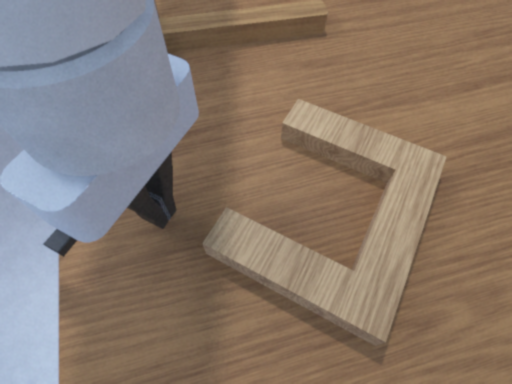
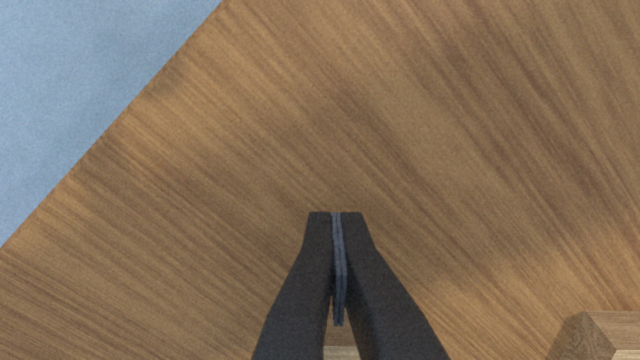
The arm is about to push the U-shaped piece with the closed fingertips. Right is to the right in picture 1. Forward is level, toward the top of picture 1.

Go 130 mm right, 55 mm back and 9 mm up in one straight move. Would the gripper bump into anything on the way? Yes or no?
Yes
